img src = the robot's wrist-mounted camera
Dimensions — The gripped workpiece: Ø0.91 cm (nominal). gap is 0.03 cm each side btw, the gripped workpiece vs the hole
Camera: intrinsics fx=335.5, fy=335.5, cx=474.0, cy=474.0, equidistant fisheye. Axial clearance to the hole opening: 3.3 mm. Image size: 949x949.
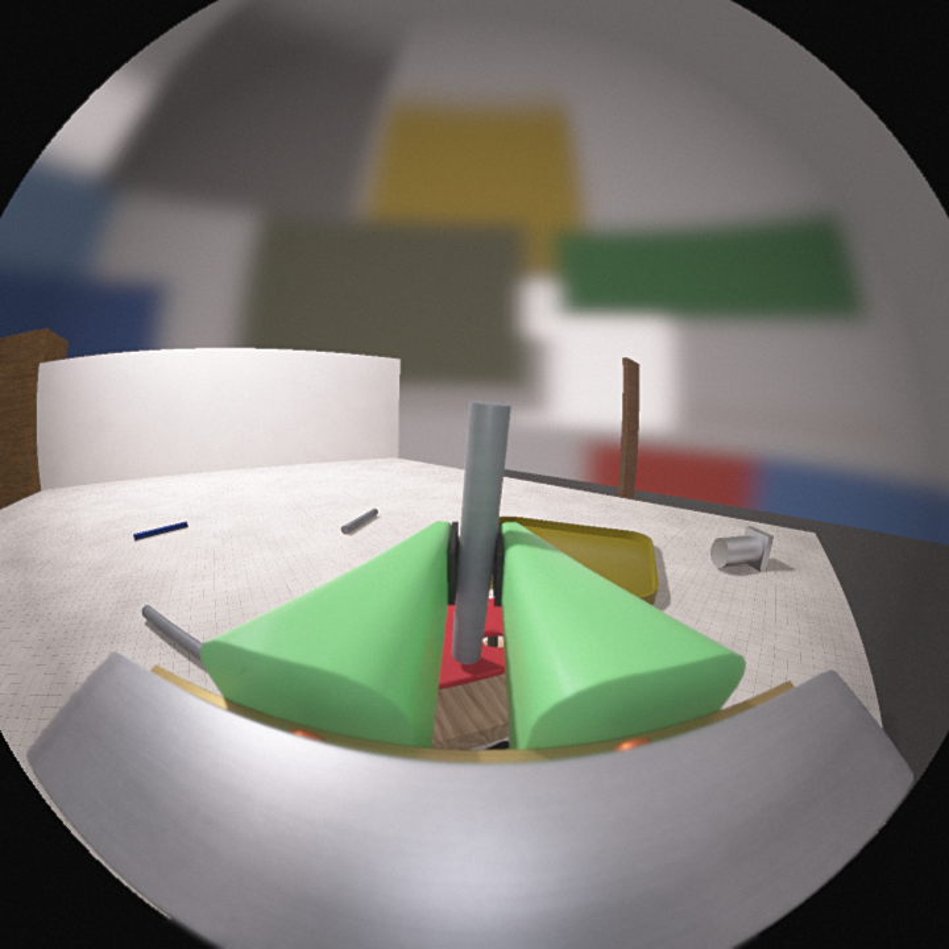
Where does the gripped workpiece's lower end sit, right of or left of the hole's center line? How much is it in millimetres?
Left, 9 mm

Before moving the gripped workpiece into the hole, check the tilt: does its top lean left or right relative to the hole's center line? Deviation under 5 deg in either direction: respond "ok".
ok

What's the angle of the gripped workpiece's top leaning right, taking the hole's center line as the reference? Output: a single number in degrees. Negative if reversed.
4

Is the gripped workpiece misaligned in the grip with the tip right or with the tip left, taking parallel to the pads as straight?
Left

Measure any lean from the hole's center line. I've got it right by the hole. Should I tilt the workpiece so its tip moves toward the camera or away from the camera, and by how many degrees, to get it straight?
Tip toward the camera, 8°

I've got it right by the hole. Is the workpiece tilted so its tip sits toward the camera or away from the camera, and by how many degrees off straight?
Tip away from the camera, 8°

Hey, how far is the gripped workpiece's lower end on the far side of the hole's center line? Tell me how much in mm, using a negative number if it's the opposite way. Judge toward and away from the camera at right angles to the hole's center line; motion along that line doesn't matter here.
-14

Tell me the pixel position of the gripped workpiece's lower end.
[466, 653]

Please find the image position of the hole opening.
[495, 638]

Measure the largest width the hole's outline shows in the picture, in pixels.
28 px

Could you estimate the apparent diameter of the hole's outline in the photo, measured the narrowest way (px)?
16 px

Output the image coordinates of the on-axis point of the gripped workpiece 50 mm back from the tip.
[480, 508]

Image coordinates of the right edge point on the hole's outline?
[509, 638]

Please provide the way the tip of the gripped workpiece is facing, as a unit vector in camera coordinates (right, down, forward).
[-0.08, 0.95, 0.29]

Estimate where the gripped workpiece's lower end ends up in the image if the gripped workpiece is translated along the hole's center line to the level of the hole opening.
[466, 661]
